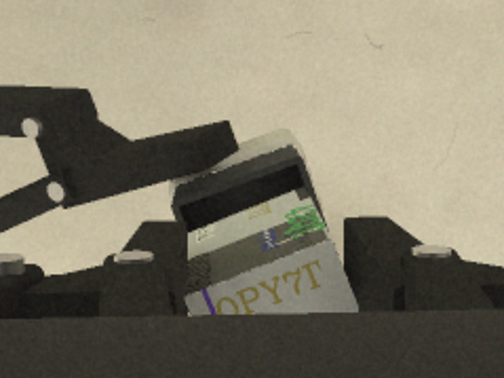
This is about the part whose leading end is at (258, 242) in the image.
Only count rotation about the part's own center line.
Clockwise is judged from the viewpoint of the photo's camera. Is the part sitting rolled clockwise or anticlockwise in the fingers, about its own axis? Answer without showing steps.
Anticlockwise
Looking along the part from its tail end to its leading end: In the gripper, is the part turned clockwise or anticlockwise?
Anticlockwise
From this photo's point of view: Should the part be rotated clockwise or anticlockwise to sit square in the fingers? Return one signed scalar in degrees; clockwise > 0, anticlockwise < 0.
+21
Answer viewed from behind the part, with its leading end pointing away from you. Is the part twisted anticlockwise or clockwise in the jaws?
Anticlockwise
